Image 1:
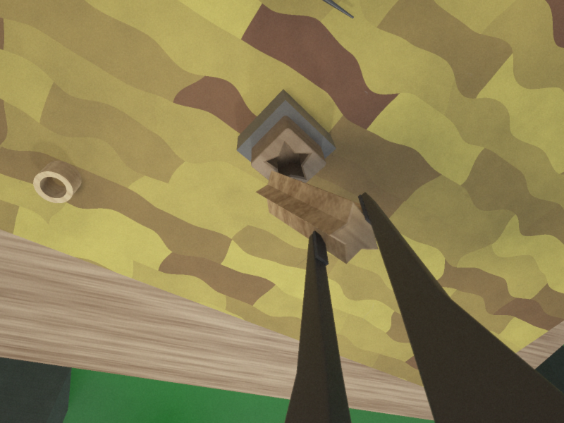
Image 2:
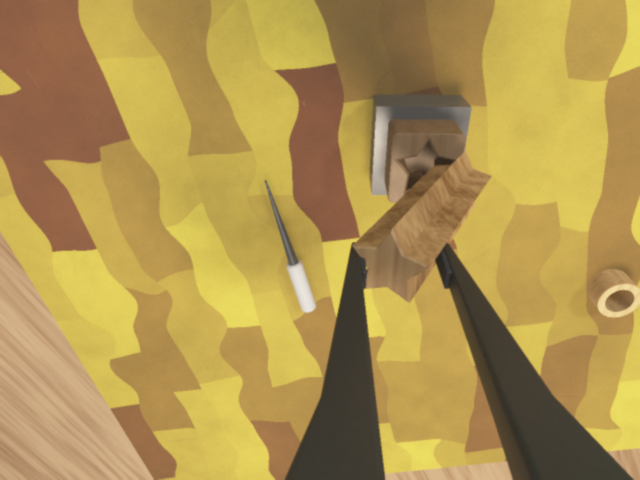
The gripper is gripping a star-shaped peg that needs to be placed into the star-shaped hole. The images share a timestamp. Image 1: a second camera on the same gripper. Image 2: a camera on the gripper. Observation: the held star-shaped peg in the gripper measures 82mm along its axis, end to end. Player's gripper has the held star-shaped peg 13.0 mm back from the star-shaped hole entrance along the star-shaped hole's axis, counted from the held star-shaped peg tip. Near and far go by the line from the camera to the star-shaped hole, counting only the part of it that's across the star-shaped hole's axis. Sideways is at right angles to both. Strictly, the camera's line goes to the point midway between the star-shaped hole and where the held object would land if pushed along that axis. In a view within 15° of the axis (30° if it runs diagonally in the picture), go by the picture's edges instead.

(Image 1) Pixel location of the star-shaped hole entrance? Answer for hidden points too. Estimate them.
(288, 164)
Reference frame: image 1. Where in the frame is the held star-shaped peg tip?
(276, 191)
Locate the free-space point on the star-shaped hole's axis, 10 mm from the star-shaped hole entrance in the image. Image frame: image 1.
(290, 172)
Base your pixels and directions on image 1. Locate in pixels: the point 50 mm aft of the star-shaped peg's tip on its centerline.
(318, 212)
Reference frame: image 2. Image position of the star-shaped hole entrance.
(425, 169)
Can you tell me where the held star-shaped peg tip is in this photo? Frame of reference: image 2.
(461, 179)
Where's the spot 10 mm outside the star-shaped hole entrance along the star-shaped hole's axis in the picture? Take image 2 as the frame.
(429, 178)
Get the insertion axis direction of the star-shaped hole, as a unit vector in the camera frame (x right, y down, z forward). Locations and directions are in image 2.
[0.03, -0.51, 0.86]
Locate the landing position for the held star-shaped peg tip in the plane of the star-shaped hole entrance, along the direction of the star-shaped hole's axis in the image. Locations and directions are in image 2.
(455, 167)
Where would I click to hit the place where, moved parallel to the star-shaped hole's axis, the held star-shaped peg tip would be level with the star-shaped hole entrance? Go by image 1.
(275, 180)
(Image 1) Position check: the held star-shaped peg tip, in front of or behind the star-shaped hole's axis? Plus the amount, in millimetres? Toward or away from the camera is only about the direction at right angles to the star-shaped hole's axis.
Behind, 9.3 mm
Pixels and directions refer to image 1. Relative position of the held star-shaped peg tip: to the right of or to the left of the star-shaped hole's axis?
Left
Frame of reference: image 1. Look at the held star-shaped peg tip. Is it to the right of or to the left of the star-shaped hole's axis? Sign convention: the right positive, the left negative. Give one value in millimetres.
-9.0
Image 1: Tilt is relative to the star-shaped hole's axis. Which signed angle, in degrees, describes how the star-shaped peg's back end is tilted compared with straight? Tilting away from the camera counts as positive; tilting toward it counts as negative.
-16°
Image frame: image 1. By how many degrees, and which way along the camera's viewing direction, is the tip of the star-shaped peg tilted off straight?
16° away from the camera
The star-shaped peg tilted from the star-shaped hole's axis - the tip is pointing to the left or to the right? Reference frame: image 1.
Left
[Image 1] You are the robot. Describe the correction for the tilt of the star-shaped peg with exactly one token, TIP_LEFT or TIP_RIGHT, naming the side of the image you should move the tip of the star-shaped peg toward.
TIP_RIGHT
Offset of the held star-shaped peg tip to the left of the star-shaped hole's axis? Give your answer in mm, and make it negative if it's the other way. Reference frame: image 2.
-11.9
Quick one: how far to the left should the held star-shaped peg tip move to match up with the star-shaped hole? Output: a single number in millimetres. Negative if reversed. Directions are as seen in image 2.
11.9
